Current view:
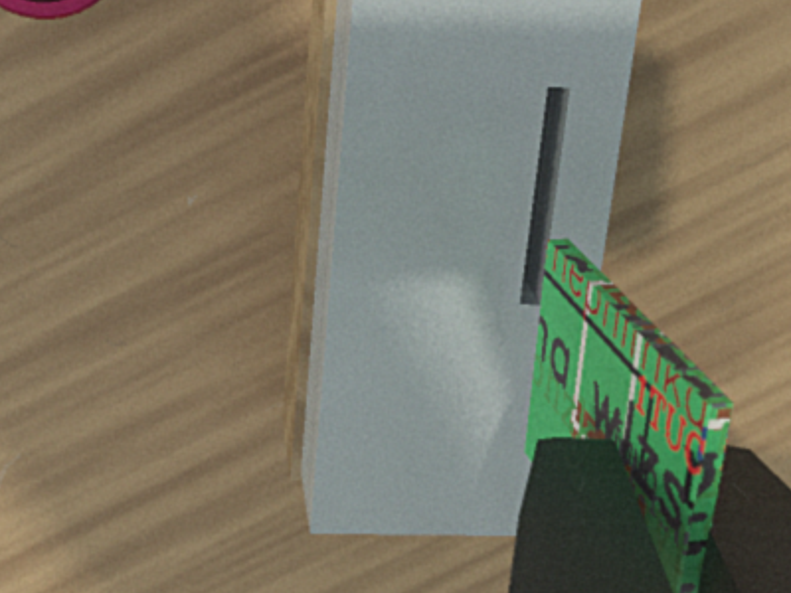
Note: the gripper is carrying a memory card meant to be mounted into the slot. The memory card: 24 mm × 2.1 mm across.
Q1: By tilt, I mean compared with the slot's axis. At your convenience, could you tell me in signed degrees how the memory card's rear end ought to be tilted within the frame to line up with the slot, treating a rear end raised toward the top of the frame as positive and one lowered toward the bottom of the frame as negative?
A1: +4°
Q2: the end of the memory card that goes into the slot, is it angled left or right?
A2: left
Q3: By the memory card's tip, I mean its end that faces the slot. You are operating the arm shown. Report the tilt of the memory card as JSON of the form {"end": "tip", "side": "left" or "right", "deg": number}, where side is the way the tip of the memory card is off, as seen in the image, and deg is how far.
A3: {"end": "tip", "side": "left", "deg": 7}
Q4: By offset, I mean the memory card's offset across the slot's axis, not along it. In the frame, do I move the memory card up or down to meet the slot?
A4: up
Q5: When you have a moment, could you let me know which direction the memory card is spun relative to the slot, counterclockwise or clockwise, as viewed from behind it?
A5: Counterclockwise
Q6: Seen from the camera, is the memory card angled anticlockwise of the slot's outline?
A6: Yes
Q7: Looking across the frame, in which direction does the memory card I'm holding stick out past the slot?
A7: To the left.
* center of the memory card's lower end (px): (544, 347)
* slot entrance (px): (544, 199)
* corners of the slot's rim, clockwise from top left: (547, 86), (570, 87), (540, 305), (519, 304)
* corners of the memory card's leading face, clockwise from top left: (547, 238), (567, 237), (542, 449), (523, 450)
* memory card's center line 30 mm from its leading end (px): (686, 524)
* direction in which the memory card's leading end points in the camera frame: [-0.22, -0.36, 0.91]
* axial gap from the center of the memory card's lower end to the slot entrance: 11 mm
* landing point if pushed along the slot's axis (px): (519, 305)
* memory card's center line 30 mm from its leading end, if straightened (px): (643, 507)
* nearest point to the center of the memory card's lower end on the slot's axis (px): (572, 233)
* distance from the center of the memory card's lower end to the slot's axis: 12 mm
